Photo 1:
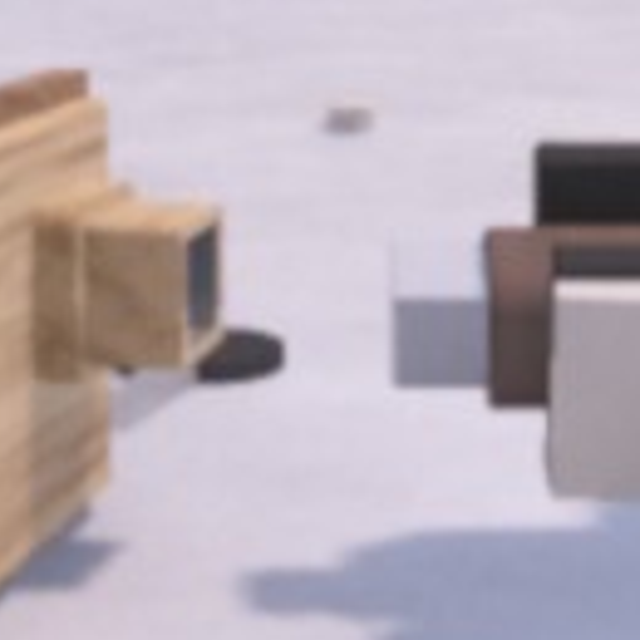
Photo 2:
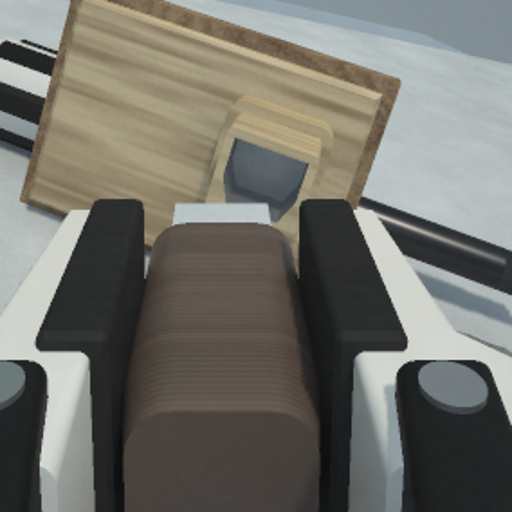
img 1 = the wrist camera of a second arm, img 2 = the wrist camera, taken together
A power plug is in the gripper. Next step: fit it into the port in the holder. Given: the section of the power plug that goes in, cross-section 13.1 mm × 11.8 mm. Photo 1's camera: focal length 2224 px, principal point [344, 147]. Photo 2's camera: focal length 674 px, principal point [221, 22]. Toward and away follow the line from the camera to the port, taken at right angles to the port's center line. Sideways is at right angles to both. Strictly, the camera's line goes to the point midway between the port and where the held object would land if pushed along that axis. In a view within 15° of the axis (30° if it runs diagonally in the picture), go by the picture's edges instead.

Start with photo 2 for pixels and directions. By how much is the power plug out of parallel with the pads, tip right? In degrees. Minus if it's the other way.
0

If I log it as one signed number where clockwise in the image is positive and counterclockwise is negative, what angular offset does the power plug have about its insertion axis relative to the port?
-17°

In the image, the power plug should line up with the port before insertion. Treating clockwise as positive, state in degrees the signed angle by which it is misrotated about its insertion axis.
-17°

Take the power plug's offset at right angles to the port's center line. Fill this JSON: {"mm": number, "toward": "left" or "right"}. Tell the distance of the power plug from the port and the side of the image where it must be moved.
{"mm": 2.3, "toward": "right"}

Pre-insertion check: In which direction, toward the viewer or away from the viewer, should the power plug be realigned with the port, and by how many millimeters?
Toward the viewer, 2.1 mm

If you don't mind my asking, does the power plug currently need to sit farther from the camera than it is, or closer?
closer

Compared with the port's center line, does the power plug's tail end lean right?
yes
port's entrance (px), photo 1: [203, 285]
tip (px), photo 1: [392, 317]
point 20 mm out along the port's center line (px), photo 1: [386, 294]
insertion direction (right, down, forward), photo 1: [-0.98, -0.03, 0.21]
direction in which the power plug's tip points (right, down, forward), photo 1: [-1.00, 0.00, 0.02]
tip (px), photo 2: [221, 241]
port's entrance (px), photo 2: [261, 182]
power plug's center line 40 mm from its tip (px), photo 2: [221, 472]
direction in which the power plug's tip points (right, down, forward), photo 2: [0.00, -0.17, 0.98]
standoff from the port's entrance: 21.1 mm
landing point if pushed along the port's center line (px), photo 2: [244, 187]
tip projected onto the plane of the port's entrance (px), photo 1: [197, 307]

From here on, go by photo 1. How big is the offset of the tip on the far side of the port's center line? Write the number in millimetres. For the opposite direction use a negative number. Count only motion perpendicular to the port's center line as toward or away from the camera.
-1.9

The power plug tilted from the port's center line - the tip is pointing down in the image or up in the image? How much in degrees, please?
down, 3°

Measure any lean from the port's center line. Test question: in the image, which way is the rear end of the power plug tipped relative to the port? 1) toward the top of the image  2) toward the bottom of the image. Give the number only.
1
